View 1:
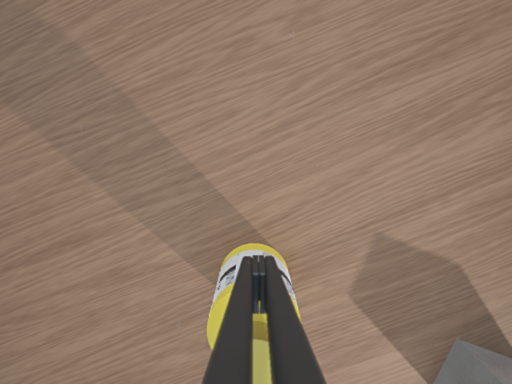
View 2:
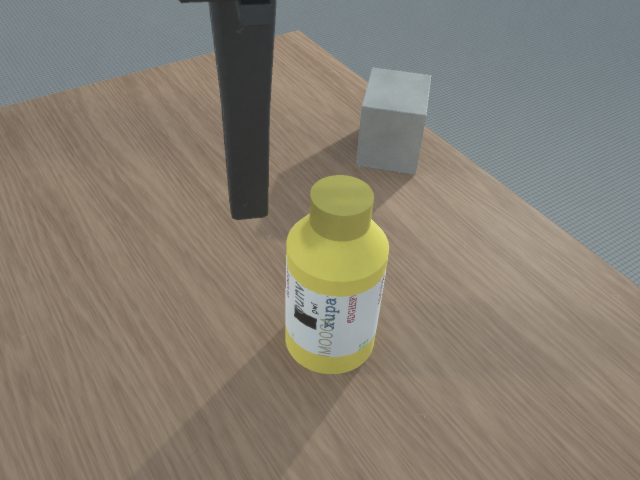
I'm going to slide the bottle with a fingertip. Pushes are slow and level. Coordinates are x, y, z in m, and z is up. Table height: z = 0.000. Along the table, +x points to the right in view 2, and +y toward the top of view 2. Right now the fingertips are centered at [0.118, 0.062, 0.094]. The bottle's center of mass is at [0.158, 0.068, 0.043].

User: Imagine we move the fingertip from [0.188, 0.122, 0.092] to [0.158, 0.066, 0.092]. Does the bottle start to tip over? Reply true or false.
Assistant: true
